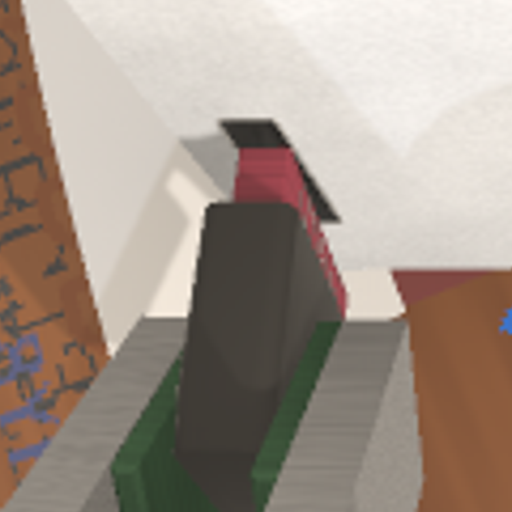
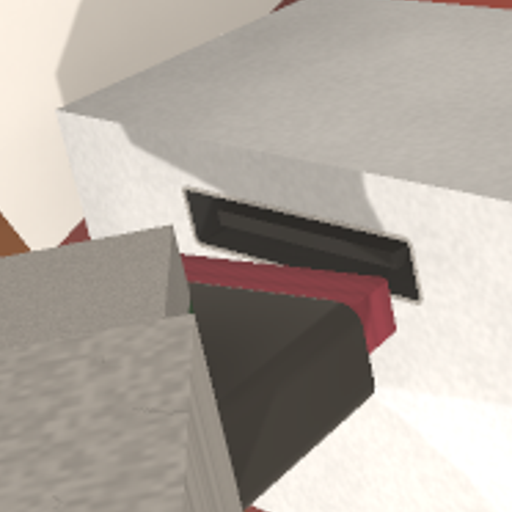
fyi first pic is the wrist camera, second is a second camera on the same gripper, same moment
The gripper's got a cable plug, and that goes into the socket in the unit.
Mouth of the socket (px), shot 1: (284, 176)
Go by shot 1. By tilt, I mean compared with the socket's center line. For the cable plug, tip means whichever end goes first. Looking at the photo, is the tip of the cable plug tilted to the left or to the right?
To the right.
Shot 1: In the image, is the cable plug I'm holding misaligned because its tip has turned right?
Yes
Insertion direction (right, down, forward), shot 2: [0.73, -0.42, 0.54]
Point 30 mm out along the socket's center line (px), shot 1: (267, 474)
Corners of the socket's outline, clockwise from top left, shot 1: (217, 120), (273, 120), (340, 222), (294, 222)
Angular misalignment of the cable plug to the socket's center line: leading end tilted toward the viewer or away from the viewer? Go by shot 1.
Away
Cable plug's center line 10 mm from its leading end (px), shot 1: (287, 316)
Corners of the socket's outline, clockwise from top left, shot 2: (184, 188), (408, 241), (420, 301), (197, 242)
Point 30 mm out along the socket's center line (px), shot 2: (4, 400)
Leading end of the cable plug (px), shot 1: (297, 226)
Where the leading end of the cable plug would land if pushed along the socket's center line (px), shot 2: (299, 260)
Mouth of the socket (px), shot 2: (295, 241)
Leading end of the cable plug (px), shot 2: (252, 285)
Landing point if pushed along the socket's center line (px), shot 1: (301, 176)
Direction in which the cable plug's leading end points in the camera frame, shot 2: [0.57, -0.47, 0.68]
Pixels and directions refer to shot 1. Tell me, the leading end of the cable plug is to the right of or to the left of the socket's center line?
Right
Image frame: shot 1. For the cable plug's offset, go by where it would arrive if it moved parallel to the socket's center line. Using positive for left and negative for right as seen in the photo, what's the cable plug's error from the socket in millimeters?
-2 mm
